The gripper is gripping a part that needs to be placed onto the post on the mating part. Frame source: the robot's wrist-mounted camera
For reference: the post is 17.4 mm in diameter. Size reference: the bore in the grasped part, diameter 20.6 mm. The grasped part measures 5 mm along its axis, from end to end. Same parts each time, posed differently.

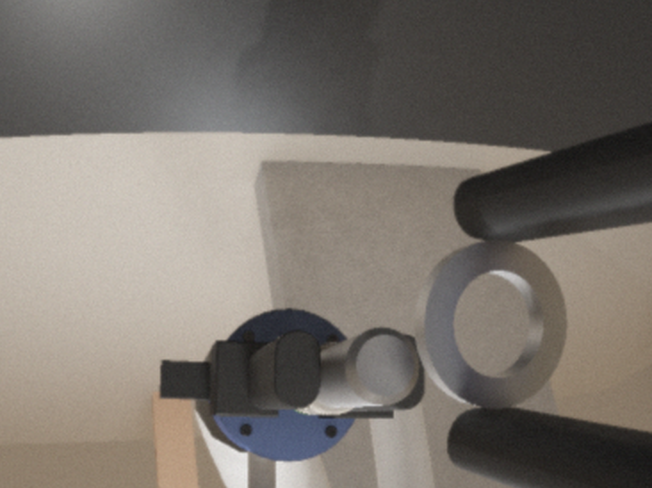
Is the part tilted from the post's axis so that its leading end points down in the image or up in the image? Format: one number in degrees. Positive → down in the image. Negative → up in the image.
-8
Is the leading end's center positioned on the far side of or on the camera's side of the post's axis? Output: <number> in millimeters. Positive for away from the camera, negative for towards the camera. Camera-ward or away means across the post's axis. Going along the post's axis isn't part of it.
17.6
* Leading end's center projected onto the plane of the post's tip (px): [452, 335]

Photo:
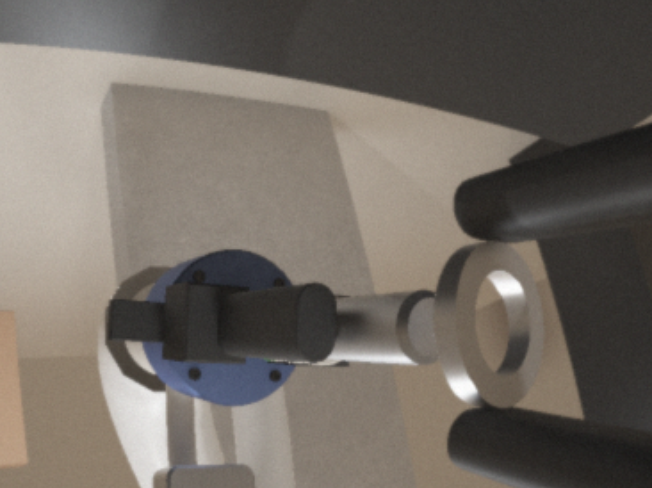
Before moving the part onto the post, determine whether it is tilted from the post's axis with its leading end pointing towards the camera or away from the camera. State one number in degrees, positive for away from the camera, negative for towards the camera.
-11
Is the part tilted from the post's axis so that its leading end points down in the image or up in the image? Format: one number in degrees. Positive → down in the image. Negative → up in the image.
3
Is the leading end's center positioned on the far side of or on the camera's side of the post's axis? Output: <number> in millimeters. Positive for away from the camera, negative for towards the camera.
-2.4
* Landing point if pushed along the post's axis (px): [423, 326]

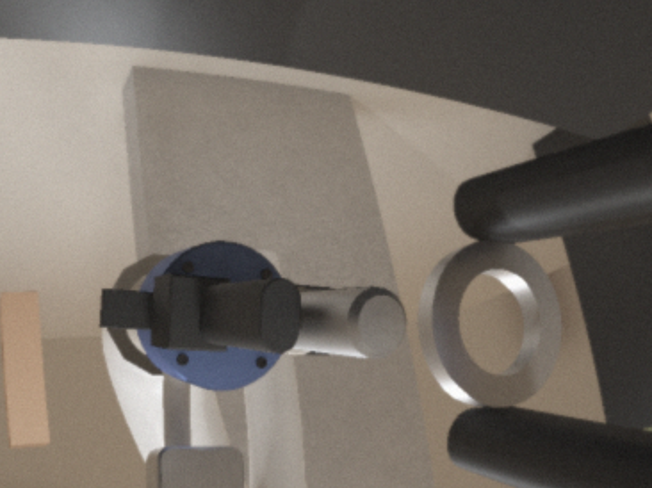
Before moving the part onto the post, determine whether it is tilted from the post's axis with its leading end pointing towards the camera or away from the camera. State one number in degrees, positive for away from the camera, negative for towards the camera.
7
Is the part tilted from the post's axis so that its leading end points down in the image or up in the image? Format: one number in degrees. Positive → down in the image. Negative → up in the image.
6
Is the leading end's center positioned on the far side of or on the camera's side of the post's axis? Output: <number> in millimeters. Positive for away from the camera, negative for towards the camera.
5.0
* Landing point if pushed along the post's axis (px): [399, 322]

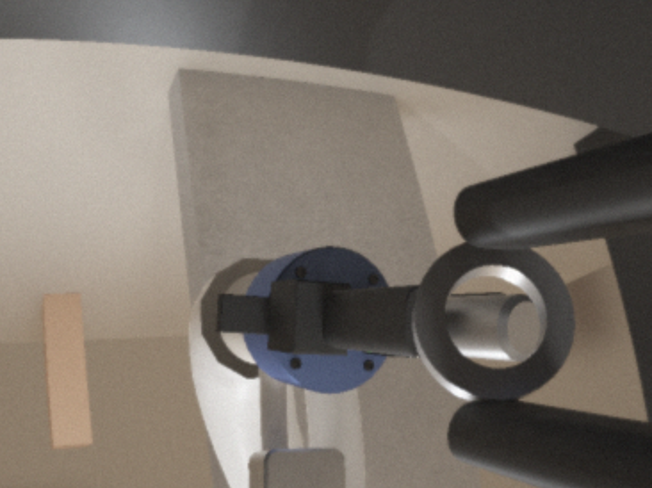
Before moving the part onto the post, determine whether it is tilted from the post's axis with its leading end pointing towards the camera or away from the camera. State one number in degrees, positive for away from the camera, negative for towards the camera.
29
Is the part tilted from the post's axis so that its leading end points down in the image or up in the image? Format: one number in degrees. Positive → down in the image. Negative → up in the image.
17
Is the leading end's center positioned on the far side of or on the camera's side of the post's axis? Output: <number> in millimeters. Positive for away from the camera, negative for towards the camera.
-29.3
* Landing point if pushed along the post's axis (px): [434, 322]

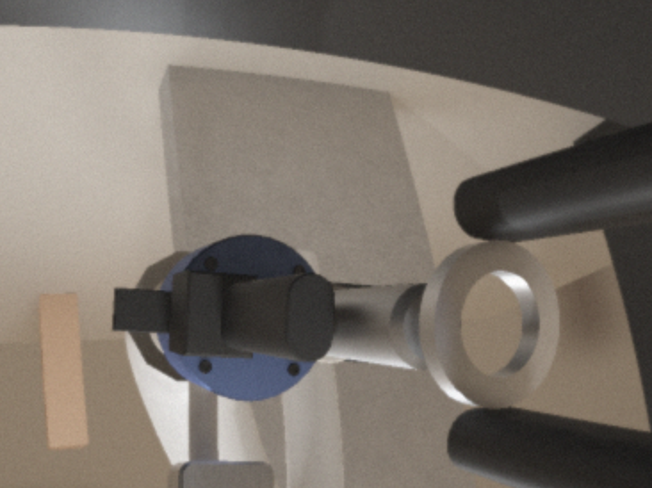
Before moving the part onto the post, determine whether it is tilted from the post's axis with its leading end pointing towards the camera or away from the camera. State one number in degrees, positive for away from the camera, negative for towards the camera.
0
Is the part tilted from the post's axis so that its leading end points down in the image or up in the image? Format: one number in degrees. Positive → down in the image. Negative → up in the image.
0
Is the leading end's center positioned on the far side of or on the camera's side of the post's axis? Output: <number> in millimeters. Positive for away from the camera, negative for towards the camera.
11.0
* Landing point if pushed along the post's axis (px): [475, 323]

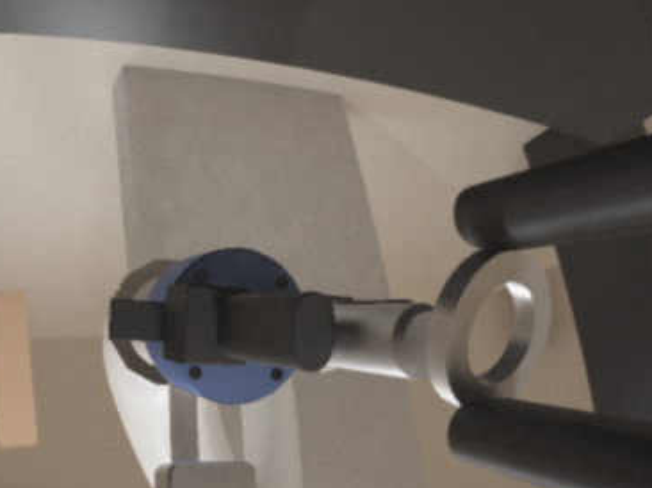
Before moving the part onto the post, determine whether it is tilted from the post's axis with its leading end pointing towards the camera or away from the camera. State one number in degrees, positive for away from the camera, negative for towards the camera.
-7
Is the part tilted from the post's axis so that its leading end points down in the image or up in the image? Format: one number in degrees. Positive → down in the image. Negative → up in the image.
-13
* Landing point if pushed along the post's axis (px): [427, 325]

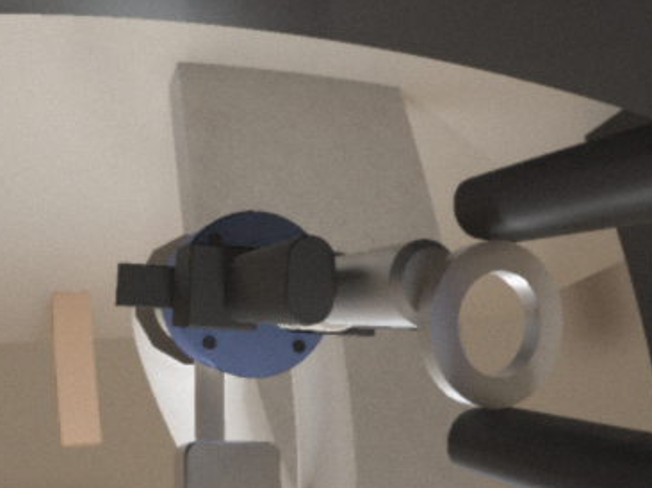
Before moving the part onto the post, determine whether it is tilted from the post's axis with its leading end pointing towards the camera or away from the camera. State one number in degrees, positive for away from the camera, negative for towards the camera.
3
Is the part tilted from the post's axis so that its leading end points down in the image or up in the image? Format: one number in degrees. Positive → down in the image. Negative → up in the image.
0
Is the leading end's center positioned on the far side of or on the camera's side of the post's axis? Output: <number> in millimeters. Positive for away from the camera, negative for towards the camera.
12.3
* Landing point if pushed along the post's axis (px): [483, 324]

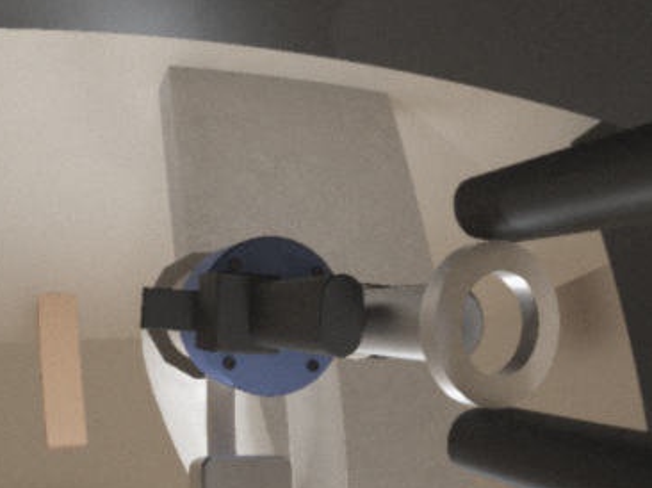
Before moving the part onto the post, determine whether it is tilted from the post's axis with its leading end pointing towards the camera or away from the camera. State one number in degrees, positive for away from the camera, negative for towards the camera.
0
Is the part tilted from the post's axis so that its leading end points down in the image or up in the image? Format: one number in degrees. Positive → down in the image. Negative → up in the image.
0
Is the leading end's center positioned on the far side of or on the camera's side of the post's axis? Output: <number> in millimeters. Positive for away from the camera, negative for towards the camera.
0.0
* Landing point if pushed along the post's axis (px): [458, 323]
